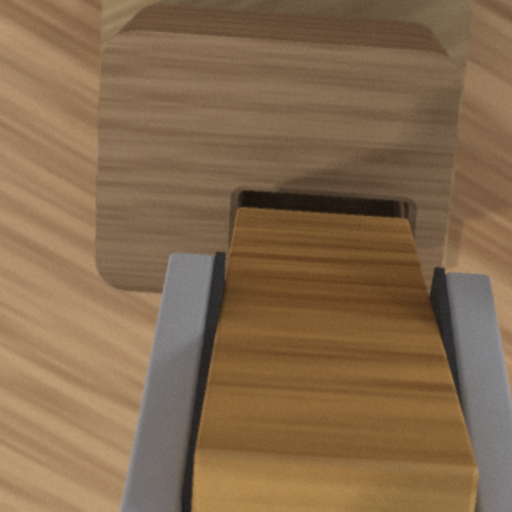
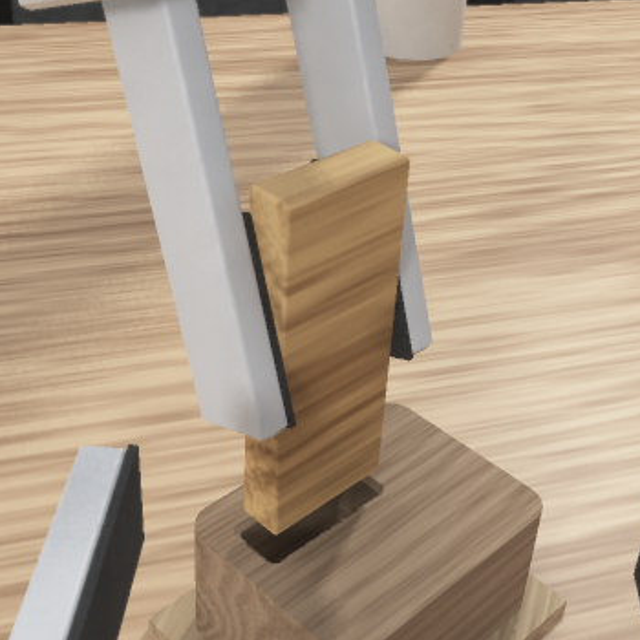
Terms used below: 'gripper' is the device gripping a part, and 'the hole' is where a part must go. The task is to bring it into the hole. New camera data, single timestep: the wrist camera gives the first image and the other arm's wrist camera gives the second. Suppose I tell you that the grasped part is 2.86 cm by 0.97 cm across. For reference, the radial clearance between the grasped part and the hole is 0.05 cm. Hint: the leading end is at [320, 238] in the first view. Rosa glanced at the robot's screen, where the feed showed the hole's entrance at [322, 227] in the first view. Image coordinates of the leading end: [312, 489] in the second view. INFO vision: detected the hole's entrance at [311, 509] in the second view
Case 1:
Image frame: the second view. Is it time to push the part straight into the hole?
Yes. It's lined up and straight, so push it straight in.

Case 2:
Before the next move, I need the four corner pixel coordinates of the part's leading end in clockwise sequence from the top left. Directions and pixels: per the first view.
[241, 209], [404, 221], [399, 267], [238, 256]

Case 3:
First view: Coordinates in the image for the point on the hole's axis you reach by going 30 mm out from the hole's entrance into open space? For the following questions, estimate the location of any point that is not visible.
[325, 302]

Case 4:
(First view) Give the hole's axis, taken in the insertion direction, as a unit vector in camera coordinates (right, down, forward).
[0.01, -0.22, 0.98]

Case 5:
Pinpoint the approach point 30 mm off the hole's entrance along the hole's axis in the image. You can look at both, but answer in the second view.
[318, 391]

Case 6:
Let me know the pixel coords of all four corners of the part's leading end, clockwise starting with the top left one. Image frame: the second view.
[247, 511], [346, 449], [374, 469], [275, 534]

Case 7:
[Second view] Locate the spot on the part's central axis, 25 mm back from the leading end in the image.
[319, 391]

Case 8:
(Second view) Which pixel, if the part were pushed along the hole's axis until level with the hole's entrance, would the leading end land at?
[311, 508]

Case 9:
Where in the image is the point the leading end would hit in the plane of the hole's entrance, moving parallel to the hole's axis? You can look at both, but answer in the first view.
[320, 228]
